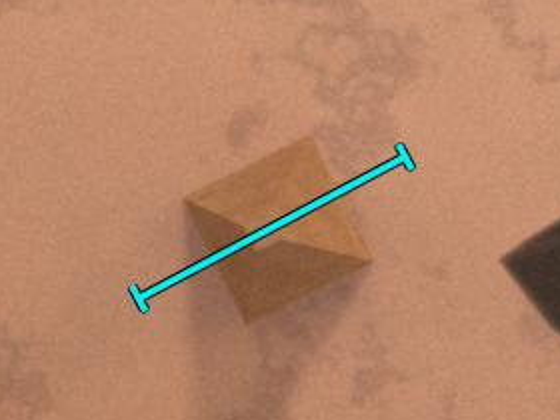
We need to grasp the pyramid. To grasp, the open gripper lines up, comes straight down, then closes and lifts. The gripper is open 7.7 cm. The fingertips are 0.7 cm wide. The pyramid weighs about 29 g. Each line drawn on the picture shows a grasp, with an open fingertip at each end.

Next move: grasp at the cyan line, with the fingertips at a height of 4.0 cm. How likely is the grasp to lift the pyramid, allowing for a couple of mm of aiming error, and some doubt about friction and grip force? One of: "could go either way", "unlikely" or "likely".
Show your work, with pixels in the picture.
Open fingertips: (138, 298) and (405, 156)
Way in: clear.
The fingers overlap it by 2.8 cm from their tips.
Width at the pads: 2.0 cm
Once gripped, the pads press on it about 15° from head-on.
Weight: about 29 g
Center of mass: (274, 230), 0.1 cm horizontally from the middle of where it's gripped
The pads can hold that.
Answer: likely
